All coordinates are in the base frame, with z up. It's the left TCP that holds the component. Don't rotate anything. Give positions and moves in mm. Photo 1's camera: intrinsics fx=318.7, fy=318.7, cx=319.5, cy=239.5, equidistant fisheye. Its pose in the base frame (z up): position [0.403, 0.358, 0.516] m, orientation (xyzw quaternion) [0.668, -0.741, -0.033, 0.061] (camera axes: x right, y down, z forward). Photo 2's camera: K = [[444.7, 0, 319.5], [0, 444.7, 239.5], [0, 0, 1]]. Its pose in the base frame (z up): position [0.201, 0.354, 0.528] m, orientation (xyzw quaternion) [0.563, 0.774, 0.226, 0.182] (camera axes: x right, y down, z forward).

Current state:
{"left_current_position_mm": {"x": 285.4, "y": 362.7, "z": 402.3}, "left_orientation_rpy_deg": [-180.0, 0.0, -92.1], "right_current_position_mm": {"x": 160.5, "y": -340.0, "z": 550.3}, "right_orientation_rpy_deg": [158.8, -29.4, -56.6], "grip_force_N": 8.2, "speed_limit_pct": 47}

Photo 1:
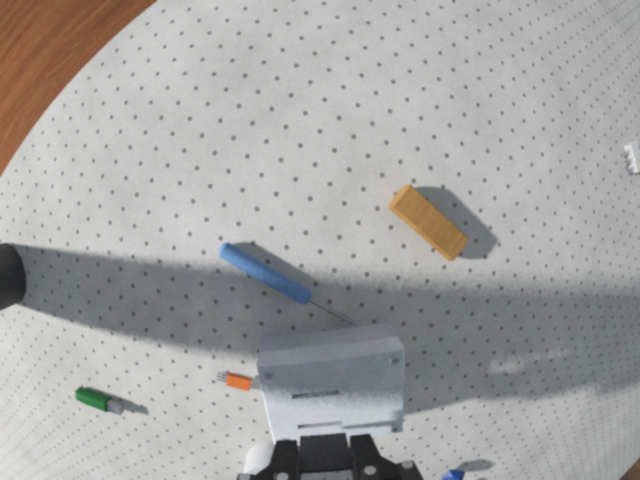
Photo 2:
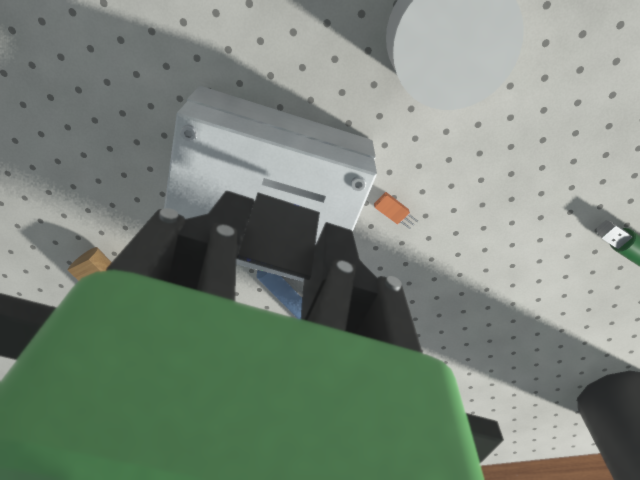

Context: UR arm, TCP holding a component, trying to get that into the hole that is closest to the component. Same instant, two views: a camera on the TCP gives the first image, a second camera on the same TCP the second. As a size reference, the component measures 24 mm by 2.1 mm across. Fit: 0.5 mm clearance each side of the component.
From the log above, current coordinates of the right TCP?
{"x": 160.5, "y": -340.0, "z": 550.3}

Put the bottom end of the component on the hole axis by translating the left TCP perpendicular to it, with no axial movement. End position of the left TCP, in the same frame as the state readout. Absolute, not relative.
{"x": 284.8, "y": 363.9, "z": 402.3}
